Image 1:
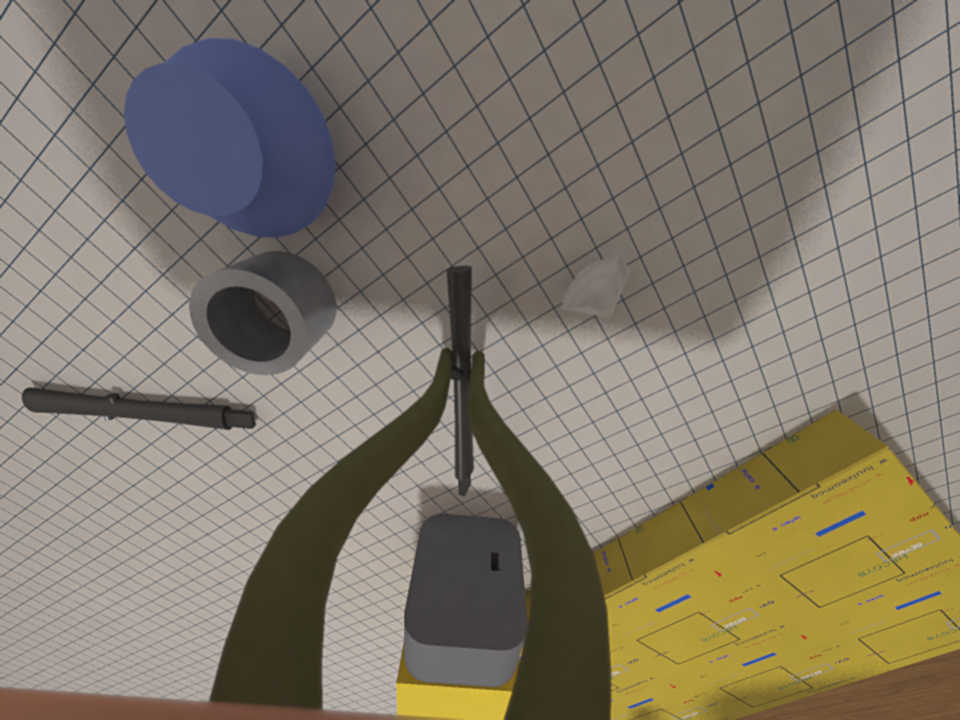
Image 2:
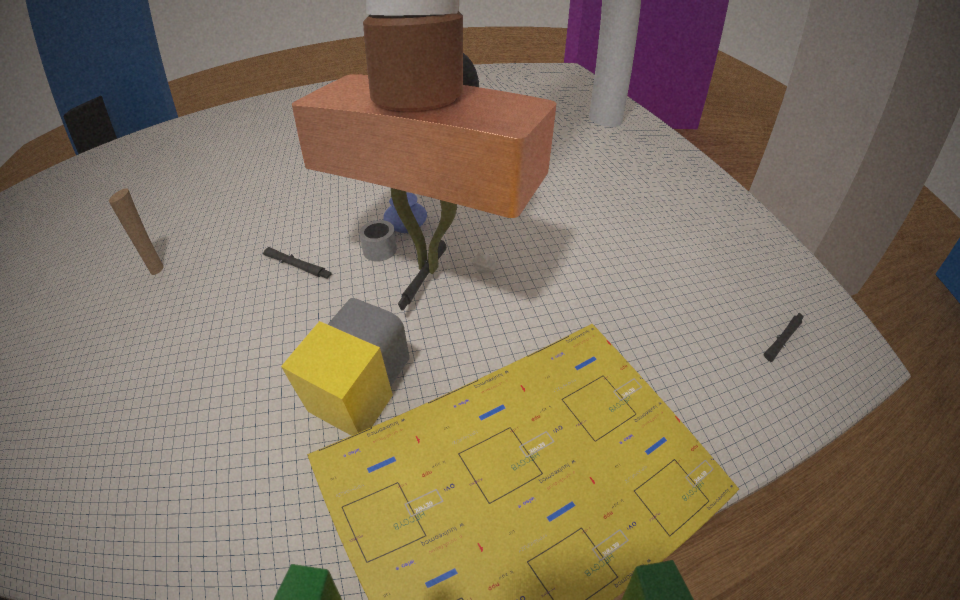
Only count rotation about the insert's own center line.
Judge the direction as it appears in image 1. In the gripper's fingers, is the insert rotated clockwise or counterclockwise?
clockwise
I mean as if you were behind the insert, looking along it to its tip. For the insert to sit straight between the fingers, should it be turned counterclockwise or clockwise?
counterclockwise
